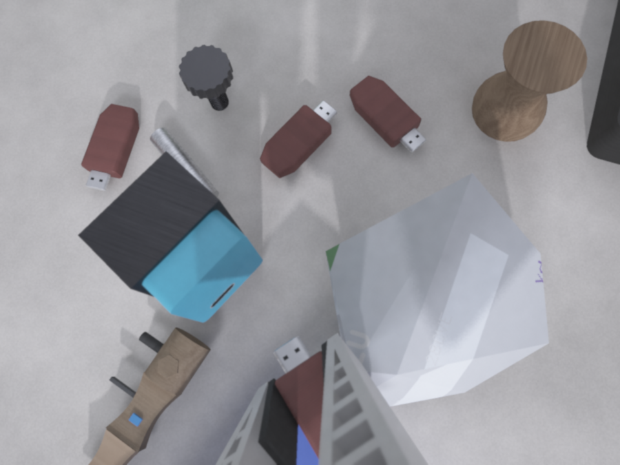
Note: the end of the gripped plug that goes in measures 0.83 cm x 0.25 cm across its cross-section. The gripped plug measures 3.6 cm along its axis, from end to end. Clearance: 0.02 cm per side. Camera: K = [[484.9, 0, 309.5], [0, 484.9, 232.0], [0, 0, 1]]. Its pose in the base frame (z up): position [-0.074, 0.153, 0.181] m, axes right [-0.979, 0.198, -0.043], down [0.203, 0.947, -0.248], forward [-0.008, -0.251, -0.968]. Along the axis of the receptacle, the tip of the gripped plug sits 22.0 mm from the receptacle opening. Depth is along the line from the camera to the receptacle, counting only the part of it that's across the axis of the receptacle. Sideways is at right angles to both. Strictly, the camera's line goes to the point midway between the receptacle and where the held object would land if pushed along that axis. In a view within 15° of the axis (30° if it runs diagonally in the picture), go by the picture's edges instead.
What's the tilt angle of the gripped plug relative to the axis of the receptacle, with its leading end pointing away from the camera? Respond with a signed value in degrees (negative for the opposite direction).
5

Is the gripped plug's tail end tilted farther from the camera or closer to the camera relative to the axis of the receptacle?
closer

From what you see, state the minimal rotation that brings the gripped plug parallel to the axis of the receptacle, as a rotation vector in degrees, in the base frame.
[-4, -3, 14]

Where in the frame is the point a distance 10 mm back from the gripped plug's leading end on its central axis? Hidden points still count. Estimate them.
[305, 376]

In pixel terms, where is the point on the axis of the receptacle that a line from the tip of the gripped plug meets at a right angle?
[279, 350]

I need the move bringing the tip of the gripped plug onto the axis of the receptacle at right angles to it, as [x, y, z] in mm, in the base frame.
[2.0, 1.5, 0.4]

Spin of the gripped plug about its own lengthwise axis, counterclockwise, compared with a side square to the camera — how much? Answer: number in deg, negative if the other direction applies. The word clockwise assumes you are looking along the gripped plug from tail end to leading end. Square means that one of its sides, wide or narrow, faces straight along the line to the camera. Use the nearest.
4

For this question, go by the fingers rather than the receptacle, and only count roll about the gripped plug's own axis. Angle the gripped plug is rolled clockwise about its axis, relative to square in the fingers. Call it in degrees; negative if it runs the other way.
12

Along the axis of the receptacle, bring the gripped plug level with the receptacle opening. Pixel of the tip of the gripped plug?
[229, 289]

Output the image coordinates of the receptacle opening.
[222, 295]

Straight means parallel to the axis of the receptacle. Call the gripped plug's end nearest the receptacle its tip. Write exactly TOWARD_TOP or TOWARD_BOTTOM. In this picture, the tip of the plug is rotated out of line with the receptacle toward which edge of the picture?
TOWARD_TOP

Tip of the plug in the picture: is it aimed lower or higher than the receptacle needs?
higher

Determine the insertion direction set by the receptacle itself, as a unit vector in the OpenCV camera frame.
[-0.73, -0.65, 0.20]

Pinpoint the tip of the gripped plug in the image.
[285, 343]
